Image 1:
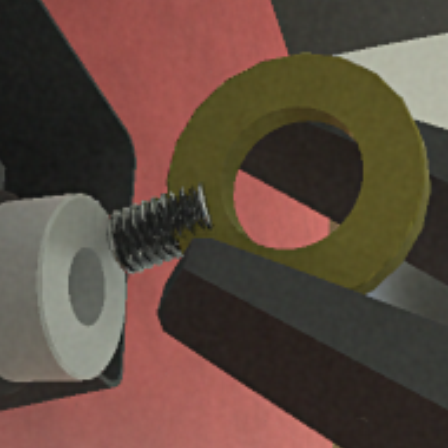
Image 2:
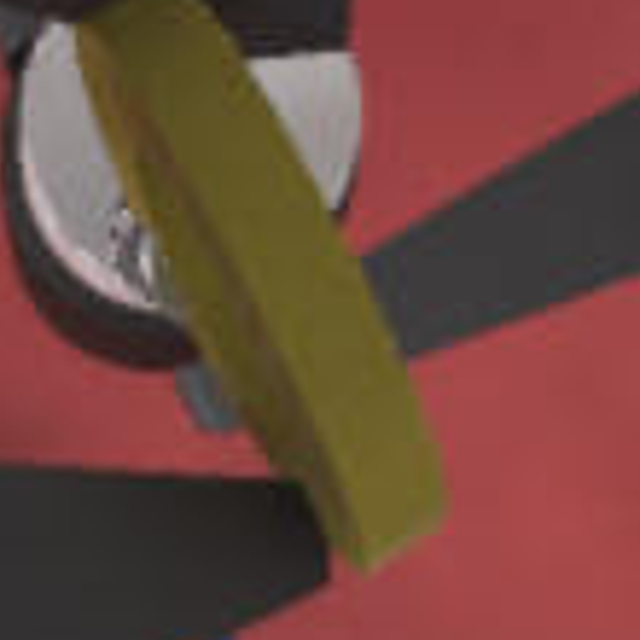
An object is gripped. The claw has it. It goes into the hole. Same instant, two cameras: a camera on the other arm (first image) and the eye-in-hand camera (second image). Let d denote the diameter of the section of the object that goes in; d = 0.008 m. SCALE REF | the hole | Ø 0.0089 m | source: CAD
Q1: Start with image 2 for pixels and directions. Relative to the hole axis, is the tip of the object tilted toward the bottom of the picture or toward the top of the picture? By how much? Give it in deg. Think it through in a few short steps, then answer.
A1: Tip at (171, 230)
30 mm back along its center line: (288, 300)
If it were straight, that would be at (207, 138)
The difference has a component of 153.7 px toward the bottom of the picture
At about 22.53 px/mm, that's 153.7 / 22.53 = 6.8 mm
Its tail end leans asin(6.8 / 30) = 13° that way, so its tip points toward the top of the picture
So: Up, 13°

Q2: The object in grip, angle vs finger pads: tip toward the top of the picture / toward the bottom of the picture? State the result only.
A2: Up

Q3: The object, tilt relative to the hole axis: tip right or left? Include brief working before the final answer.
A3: Tip at (171, 230)
30 mm back along its center line: (288, 300)
If it were straight, that would be at (207, 138)
The difference has a component of 92.1 px right
At about 21.33 px/mm, that's 92.1 / 21.33 = 4.3 mm
Its tail end leans asin(4.3 / 30) = 8° that way, so its tip points left
So: Left

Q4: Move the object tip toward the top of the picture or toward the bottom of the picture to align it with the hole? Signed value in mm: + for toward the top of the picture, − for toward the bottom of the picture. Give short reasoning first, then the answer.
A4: Tip at (171, 230), hole at (191, 113)
Gap along the axis ≈ 1.8 mm
Pushed straight in, it lands at (169, 235)
Its miss has a component of 123.1 px toward the bottom of the picture
Scale that way ≈ 17.26 px/mm
Offset = 123.1 / 17.26 = 7.1 mm
So: 7.1

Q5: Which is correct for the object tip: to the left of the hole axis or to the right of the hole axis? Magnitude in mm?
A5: Left, 0.8 mm
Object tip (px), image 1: (120, 244)
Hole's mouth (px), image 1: (87, 286)
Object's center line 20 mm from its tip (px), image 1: (276, 188)
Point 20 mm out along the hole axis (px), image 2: (218, 38)
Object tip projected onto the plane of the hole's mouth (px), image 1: (107, 245)
